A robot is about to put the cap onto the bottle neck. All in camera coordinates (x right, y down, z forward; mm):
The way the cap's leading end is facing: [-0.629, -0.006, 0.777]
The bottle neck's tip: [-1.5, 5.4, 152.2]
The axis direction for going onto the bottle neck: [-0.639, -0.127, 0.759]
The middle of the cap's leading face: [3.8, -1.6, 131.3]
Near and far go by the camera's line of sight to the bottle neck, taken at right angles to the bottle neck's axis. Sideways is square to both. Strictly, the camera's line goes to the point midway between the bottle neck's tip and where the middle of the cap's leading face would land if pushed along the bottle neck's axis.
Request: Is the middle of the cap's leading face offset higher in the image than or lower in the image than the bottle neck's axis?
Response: higher
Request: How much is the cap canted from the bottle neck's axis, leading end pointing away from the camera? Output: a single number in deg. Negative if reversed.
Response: 2
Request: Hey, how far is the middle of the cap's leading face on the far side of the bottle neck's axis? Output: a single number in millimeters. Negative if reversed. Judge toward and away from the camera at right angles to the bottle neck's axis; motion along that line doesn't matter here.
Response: -10.9
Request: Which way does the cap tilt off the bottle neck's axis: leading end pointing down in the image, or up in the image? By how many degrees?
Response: down, 7°
